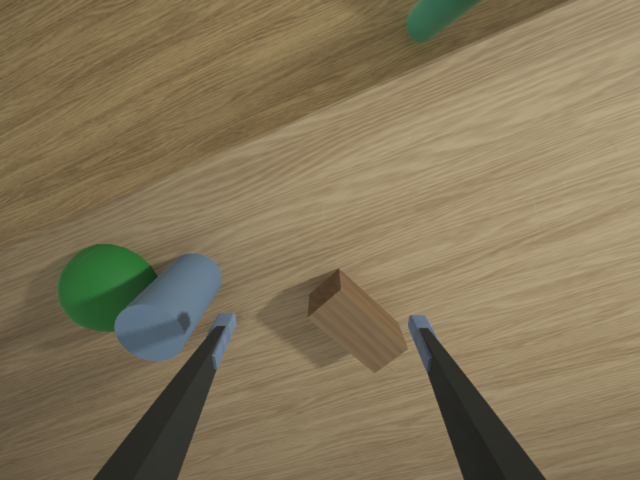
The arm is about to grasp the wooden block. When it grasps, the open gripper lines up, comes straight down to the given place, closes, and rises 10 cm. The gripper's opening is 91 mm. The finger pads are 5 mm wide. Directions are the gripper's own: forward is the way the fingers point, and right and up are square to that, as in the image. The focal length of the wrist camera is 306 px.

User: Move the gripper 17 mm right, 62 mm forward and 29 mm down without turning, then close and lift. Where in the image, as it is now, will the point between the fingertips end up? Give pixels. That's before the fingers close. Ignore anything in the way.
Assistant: (345, 302)

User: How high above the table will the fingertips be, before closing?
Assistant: 16 mm

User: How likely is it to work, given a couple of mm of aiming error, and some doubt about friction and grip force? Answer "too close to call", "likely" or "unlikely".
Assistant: too close to call

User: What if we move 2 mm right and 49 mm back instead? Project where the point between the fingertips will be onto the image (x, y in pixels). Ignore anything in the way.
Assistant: (326, 397)

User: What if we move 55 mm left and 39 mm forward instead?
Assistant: (236, 282)

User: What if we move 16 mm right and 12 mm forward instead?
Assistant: (350, 307)

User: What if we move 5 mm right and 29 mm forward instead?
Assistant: (330, 291)
